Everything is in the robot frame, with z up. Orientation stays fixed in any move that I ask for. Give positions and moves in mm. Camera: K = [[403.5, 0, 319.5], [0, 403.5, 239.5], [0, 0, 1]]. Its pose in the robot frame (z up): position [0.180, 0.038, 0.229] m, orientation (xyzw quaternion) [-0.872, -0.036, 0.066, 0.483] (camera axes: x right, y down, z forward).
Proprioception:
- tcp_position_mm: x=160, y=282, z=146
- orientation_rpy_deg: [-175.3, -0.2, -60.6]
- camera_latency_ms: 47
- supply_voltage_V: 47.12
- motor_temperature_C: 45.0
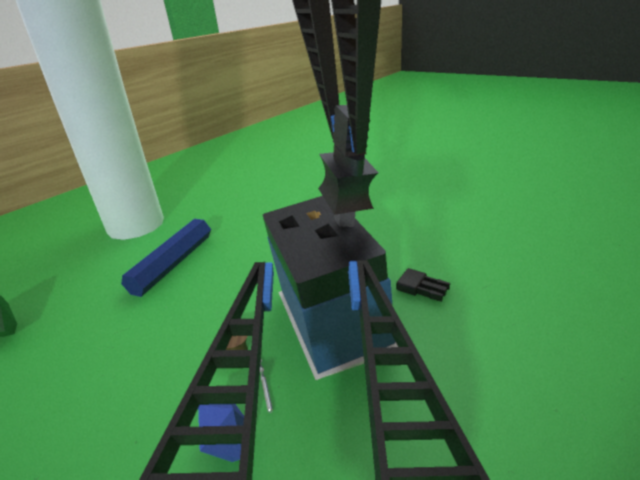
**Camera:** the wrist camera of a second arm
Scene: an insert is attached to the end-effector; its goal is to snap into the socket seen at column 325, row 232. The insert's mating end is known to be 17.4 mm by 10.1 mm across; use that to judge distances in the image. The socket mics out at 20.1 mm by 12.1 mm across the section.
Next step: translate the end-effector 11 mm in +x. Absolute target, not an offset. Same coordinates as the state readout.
x=171, y=282, z=146
